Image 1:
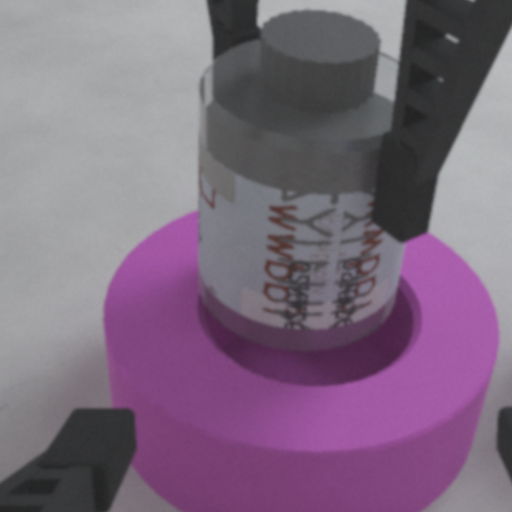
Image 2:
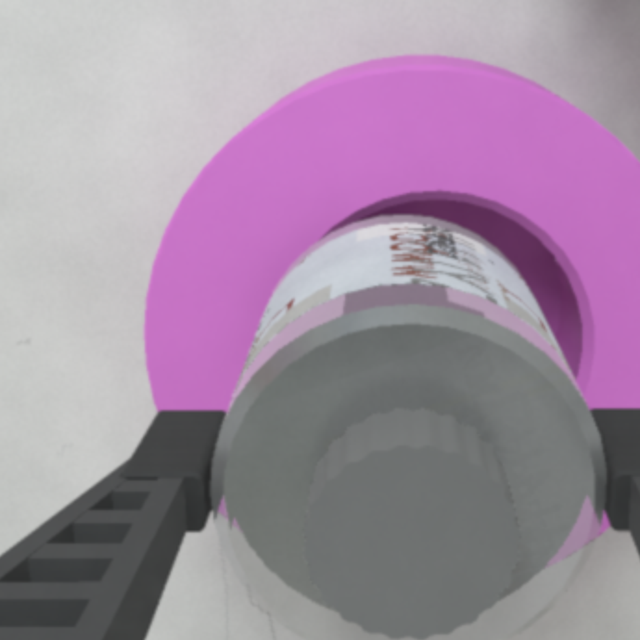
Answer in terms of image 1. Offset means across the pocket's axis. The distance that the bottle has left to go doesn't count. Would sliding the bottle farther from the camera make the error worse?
Yes
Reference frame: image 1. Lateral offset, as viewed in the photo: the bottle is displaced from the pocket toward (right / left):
Left
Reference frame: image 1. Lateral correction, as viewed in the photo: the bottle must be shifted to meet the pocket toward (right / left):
Right
